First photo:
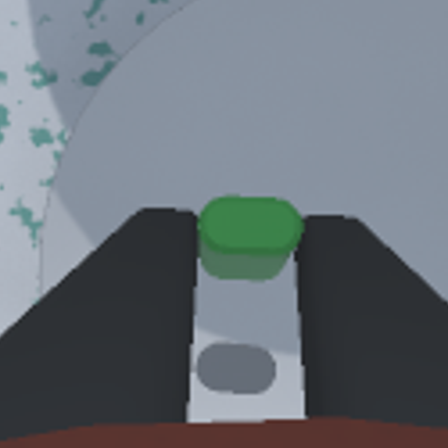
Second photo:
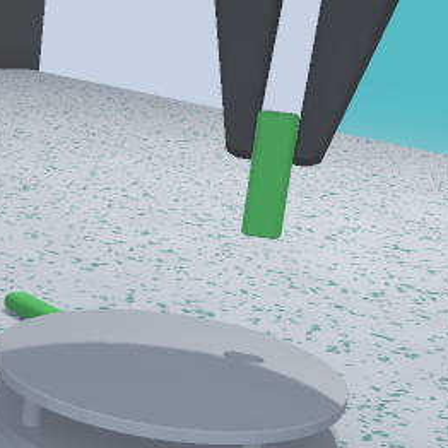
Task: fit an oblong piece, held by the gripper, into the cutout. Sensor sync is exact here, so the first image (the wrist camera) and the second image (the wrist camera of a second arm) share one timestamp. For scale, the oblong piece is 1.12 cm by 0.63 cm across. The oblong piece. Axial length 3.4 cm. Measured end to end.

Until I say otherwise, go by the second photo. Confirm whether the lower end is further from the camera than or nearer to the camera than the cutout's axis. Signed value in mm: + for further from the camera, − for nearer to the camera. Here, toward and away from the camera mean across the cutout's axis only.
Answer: -13.7
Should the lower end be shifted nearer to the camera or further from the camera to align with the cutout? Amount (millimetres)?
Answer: 13.7 mm further
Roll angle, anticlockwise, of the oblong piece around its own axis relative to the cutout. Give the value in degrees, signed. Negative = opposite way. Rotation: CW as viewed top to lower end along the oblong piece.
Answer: 3
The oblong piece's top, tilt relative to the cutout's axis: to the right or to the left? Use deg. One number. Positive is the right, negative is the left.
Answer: -1
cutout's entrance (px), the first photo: [236, 368]
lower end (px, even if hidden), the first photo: [242, 256]
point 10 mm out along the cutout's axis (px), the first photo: [236, 367]
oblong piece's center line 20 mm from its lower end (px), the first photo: [246, 239]
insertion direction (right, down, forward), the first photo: [0.02, 0.10, 1.00]
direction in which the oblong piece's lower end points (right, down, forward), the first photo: [0.00, 0.09, 1.00]
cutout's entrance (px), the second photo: [243, 357]
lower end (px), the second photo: [260, 235]
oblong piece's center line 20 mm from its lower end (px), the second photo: [271, 163]
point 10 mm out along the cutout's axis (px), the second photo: [248, 325]
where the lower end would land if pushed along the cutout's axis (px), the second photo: [238, 370]
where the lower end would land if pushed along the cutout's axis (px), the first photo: [240, 281]
